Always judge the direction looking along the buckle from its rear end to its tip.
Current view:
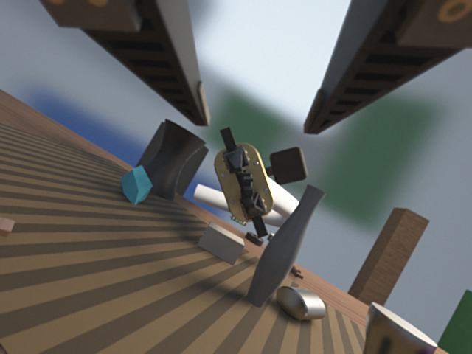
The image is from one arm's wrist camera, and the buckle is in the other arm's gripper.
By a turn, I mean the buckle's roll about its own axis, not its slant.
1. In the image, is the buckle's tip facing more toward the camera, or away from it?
Toward
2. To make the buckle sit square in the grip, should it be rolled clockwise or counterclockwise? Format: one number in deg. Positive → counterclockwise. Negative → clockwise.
-17.1
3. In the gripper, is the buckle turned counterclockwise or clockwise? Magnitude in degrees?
17.1° counterclockwise
